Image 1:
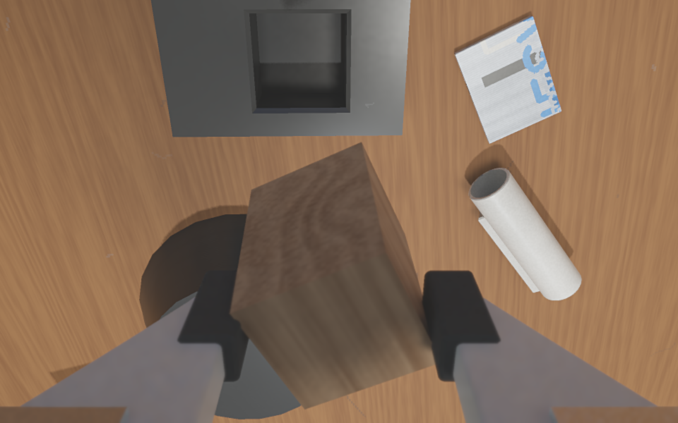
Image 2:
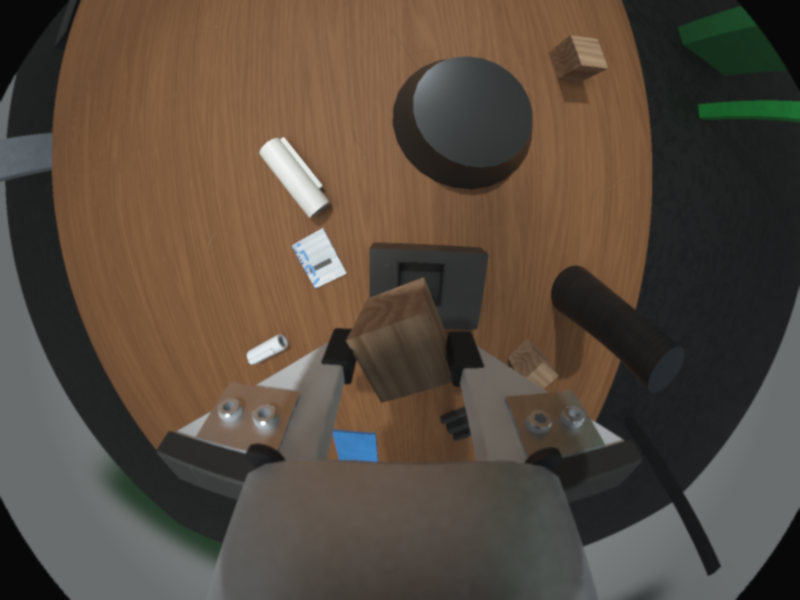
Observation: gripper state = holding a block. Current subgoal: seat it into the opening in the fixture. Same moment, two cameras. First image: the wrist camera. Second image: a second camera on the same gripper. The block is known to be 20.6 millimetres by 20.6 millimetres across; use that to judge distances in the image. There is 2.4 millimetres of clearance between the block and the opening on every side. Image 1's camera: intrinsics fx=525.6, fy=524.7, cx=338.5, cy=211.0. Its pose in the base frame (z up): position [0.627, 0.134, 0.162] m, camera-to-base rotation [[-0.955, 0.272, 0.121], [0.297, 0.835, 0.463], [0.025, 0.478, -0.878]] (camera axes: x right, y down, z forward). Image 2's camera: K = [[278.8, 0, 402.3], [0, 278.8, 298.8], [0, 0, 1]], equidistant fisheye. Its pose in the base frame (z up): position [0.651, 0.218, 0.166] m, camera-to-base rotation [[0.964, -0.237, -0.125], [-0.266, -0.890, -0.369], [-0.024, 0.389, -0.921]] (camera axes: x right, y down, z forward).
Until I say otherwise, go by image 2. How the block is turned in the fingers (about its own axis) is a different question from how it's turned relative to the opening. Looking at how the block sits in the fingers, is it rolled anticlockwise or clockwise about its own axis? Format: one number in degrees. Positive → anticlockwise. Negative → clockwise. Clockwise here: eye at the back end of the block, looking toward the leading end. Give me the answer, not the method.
24
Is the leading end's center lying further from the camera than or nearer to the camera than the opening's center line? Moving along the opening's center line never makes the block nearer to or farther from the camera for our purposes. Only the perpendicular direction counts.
Nearer
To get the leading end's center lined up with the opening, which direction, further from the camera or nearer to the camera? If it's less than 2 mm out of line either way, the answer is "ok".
Further
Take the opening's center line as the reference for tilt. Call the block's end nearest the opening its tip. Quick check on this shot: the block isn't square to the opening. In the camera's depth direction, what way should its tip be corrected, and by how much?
Toward the camera, 4°
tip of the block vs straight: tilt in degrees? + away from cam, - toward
+4°
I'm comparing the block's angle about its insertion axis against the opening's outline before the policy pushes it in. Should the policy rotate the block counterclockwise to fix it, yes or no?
No.
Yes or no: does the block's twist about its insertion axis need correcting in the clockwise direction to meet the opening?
Yes
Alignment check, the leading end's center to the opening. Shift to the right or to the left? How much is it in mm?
7 mm right
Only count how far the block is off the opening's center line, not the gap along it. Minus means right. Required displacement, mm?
-7 mm
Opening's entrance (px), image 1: (299, 63)
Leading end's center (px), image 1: (330, 212)
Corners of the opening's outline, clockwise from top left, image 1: (248, 14), (346, 13), (346, 108), (256, 109)
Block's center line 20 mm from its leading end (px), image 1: (336, 285)
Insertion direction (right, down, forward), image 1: [-0.03, -0.48, 0.88]
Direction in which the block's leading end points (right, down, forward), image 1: [-0.06, -0.53, 0.85]
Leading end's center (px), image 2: (406, 314)
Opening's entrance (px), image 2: (420, 286)
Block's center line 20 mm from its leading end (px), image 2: (403, 342)
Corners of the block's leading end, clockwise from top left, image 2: (367, 298), (423, 277), (444, 330), (391, 348)
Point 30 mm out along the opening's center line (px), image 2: (422, 308)
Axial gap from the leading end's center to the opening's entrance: 62 mm
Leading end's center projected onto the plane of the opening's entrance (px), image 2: (407, 265)
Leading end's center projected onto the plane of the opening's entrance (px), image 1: (328, 106)
